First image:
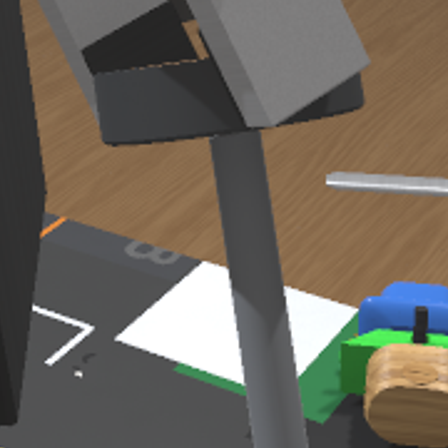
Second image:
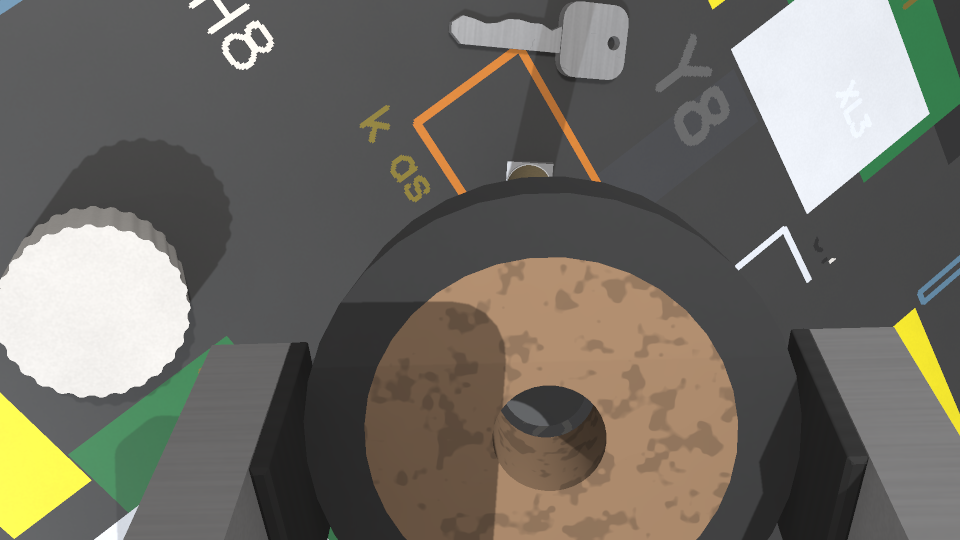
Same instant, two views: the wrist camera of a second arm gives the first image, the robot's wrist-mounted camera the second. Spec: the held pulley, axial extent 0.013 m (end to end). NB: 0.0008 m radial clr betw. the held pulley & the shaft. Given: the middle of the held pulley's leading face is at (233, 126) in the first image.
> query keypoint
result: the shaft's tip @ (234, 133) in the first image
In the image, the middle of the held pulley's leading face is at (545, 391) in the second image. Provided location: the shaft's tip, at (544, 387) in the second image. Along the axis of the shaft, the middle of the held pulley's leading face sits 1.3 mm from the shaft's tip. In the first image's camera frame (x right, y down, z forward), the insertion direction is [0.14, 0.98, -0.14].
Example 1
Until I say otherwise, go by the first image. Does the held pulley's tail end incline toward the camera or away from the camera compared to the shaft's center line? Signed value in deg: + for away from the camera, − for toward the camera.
0.1
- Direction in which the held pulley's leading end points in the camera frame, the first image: [0.14, 0.98, -0.15]
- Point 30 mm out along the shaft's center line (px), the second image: (555, 525)
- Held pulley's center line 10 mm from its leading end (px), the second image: (548, 428)
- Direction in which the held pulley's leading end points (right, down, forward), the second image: [0.05, -0.24, 0.97]
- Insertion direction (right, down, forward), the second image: [0.04, -0.24, 0.97]
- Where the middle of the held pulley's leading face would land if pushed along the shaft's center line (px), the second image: (545, 386)
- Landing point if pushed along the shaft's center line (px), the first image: (234, 133)
